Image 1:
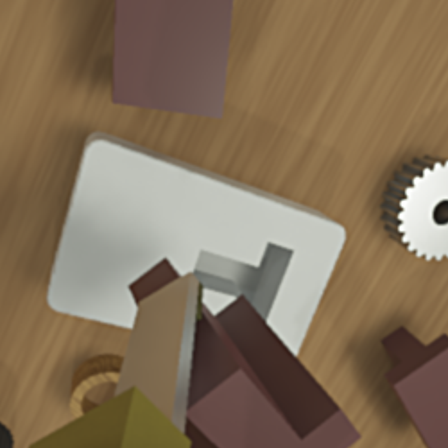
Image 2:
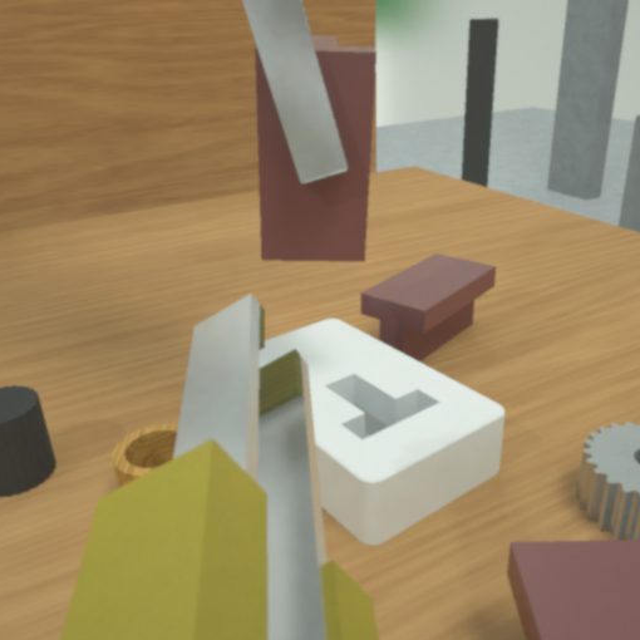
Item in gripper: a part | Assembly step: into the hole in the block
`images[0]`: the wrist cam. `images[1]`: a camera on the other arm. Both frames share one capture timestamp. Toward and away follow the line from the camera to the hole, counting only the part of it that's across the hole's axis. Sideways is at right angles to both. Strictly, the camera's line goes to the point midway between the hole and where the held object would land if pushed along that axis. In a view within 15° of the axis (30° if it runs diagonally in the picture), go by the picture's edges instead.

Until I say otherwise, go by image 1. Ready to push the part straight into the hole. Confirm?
No. Swing the part's tail end 4° left and 4° toward the camera, pivoting on its leading end. Turn it 35° counterclockwise, as seen from its tail end. Move the part 21.9 mm right and 20.7 mm away from the camera. Then slide it straight in.
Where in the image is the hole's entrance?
(237, 279)
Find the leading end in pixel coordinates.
(183, 313)
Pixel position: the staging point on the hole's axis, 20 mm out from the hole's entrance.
(249, 297)
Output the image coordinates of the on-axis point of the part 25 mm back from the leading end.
(205, 351)
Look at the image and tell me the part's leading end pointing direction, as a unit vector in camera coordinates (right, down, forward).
[-0.39, -0.43, 0.81]
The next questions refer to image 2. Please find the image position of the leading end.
(313, 240)
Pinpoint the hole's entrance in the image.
(369, 398)
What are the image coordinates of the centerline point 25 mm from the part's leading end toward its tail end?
(314, 173)
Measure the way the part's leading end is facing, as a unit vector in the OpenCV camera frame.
[-0.03, 0.86, 0.51]
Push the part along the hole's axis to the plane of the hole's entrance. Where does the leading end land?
(319, 368)
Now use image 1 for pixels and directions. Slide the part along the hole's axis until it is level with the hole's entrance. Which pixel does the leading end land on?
(163, 260)
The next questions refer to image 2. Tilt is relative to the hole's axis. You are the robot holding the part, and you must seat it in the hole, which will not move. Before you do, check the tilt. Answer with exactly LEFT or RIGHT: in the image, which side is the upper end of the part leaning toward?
RIGHT
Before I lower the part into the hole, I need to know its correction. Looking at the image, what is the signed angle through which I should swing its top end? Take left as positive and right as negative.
4°
